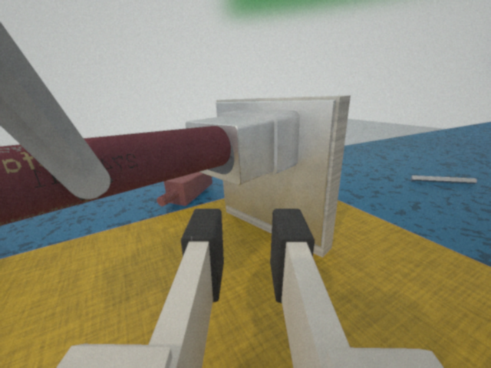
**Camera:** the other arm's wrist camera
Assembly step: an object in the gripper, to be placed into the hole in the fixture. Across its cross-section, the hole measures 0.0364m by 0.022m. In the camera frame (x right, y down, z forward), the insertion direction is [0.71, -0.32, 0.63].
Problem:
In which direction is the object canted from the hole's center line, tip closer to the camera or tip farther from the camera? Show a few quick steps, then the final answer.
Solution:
Tip at (206, 146)
50 mm back along its center line: (100, 166)
If it were straight, that would be at (98, 173)
The difference has a component of 2.7 px closer to the camera
At about 0.57 px/mm, that's 2.7 / 0.57 = 4.7 mm
Its tail end leans asin(4.7 / 50) = 5° that way, so its tip points farther from the camera
So: Farther
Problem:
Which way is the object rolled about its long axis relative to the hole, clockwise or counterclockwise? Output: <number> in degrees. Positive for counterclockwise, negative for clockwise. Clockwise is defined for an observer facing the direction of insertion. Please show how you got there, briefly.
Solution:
Across its tip, its midline runs from (203, 127) to (209, 165)
Matched to the hole, that would run from (205, 127) to (208, 165)
So it's rolled about 8° counterclockwise
So: 8
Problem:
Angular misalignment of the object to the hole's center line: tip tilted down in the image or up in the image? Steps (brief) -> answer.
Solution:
Tip at (206, 146)
50 mm back along its center line: (100, 166)
If it were straight, that would be at (98, 173)
The difference has a component of 6.1 px up in the image
At about 2.84 px/mm, that's 6.1 / 2.84 = 2.1 mm
Its tail end leans asin(2.1 / 50) = 2° that way, so its tip points down in the image
So: Down
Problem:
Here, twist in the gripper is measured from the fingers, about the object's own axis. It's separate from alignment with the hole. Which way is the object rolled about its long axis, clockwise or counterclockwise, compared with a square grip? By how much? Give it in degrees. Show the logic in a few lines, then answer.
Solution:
Across its tip, its midline runs from (203, 127) to (209, 165)
Square in the fingers, that would run from (205, 127) to (208, 165)
So it's rolled about 9° counterclockwise
So: Counterclockwise, 9 degrees
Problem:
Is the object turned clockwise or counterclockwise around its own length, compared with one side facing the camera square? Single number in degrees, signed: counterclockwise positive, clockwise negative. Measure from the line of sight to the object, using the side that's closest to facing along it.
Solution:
-4
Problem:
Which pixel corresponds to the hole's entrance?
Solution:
(210, 151)
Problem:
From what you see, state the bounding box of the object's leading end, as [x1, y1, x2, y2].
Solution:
[186, 125, 230, 166]
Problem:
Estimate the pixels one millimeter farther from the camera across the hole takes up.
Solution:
1.1
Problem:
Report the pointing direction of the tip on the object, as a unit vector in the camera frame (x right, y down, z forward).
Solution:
[0.66, -0.27, 0.70]
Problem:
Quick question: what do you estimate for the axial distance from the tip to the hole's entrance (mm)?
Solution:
1.8 mm
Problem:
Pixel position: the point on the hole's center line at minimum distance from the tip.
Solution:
(207, 152)
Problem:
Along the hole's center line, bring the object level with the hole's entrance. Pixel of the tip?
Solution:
(209, 146)
